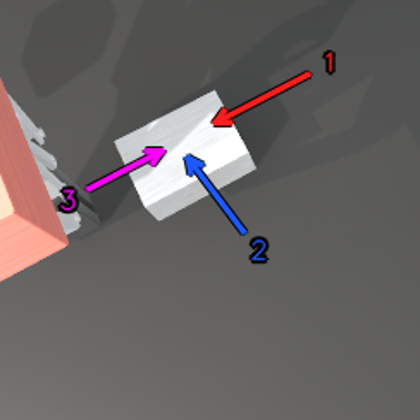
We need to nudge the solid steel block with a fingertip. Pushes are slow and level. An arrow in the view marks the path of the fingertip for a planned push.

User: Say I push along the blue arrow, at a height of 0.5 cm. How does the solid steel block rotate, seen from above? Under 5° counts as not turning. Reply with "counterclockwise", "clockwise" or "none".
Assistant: none

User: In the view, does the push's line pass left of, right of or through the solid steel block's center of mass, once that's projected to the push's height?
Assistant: Through it

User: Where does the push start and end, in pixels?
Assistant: From [243, 232] to [188, 158]
